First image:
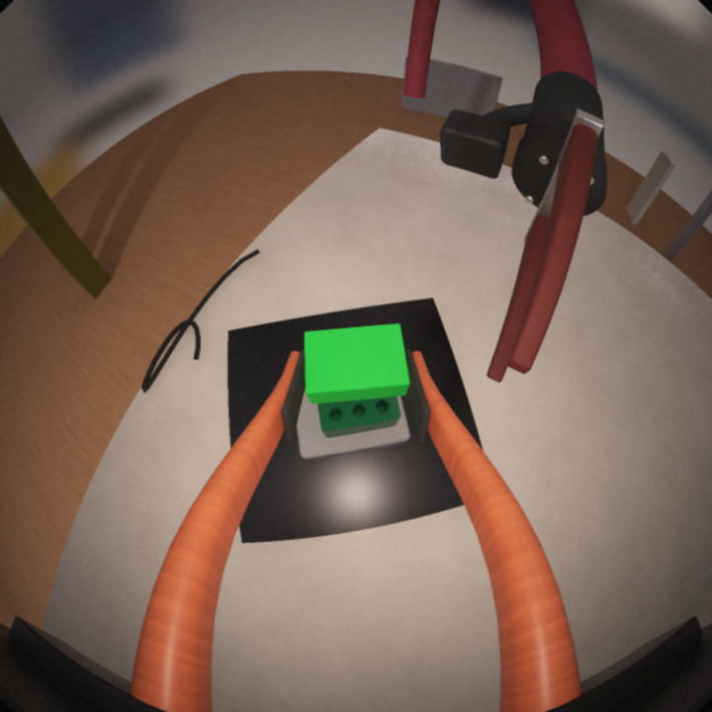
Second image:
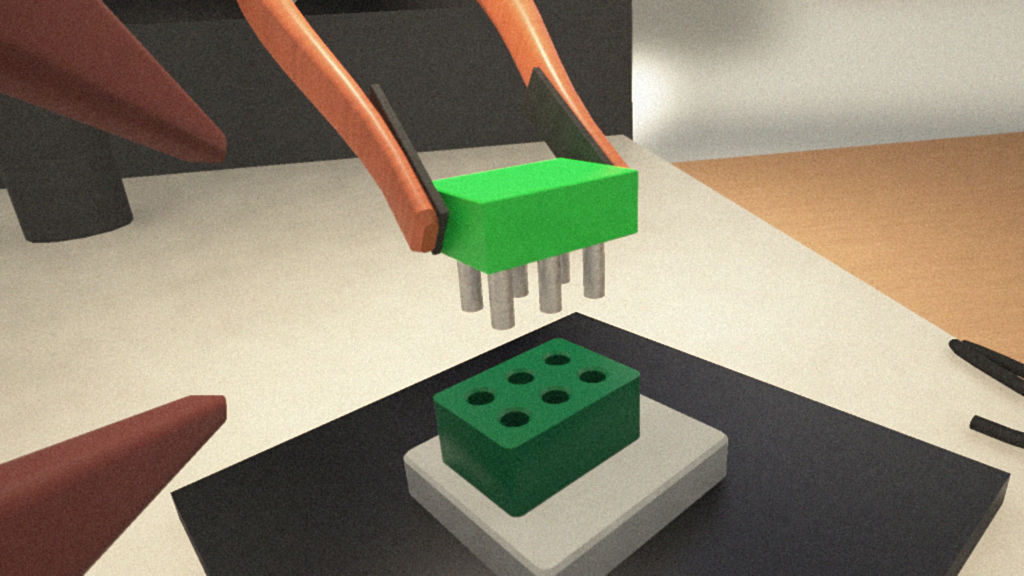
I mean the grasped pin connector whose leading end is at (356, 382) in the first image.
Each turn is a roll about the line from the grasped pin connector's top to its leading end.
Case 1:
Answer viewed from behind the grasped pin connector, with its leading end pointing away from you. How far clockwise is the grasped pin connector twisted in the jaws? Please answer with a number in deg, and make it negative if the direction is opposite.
-5.0
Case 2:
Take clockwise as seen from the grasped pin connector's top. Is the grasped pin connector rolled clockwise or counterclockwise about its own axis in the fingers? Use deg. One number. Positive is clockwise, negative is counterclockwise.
-5.0
